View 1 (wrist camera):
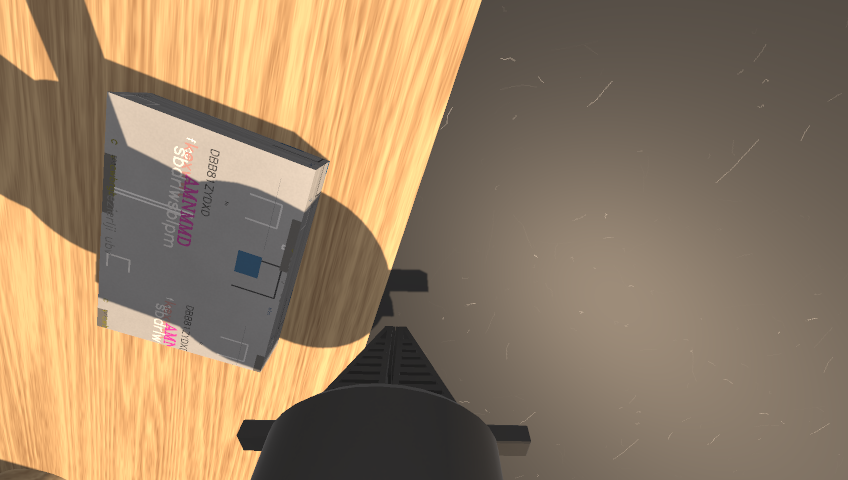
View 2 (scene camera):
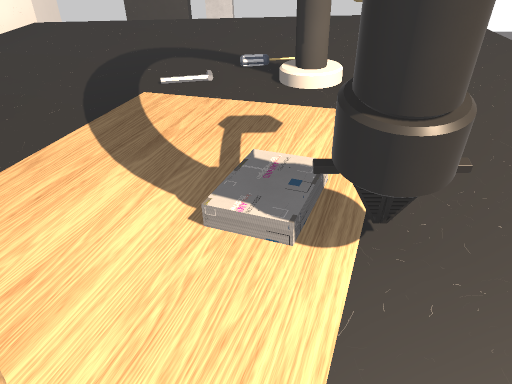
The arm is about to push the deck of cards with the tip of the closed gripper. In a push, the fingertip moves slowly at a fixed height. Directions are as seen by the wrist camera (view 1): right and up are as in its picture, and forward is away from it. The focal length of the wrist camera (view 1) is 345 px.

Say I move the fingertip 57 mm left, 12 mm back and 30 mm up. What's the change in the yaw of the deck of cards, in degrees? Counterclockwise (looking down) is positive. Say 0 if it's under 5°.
0
